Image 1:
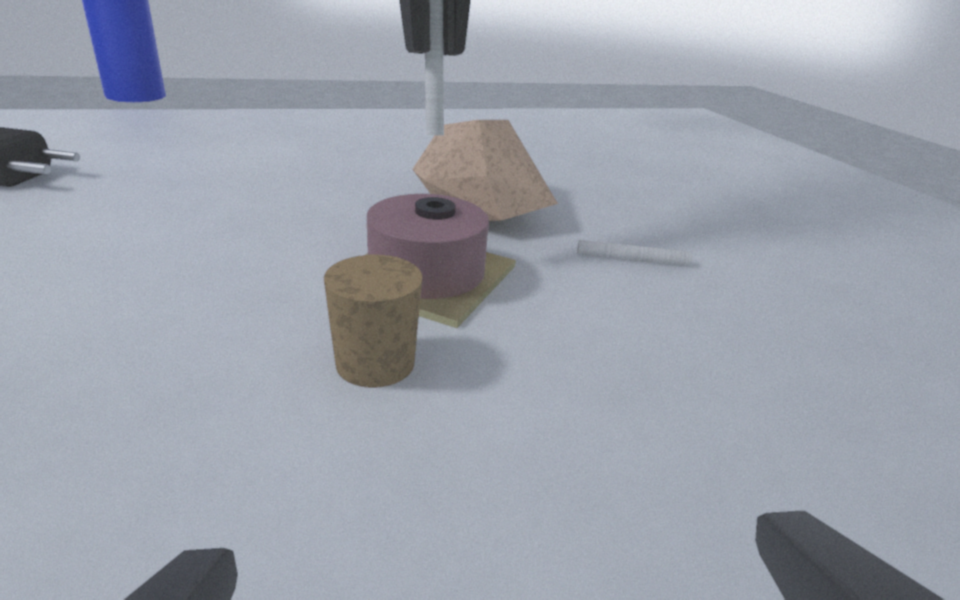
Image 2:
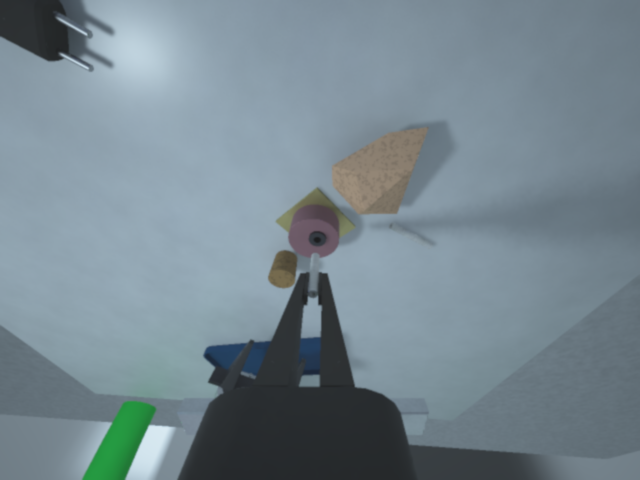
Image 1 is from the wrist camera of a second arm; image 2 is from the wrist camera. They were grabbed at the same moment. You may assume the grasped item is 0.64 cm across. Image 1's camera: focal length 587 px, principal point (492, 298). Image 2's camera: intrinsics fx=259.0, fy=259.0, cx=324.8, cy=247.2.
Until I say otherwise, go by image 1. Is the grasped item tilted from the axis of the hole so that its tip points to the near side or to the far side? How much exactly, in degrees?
15° to the near side

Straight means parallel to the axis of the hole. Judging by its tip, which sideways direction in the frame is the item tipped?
Right

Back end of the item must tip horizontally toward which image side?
Right

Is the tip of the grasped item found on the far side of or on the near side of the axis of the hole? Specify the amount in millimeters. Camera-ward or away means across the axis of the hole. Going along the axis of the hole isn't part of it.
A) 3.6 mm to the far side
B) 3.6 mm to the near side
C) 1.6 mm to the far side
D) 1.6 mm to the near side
A

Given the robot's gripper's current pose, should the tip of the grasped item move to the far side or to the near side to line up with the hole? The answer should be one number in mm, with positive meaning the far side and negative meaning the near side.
-3.6
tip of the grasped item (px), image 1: (434, 135)
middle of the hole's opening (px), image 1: (435, 204)
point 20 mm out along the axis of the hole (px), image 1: (437, 151)
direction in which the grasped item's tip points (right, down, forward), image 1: [-0.01, 0.96, 0.28]
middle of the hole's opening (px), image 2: (317, 239)
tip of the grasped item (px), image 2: (315, 256)
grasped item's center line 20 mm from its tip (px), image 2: (314, 269)
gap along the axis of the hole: 24.8 mm
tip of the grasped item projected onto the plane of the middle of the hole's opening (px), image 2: (317, 236)
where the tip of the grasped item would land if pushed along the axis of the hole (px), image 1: (432, 200)

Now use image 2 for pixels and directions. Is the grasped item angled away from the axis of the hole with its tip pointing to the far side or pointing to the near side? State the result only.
far side
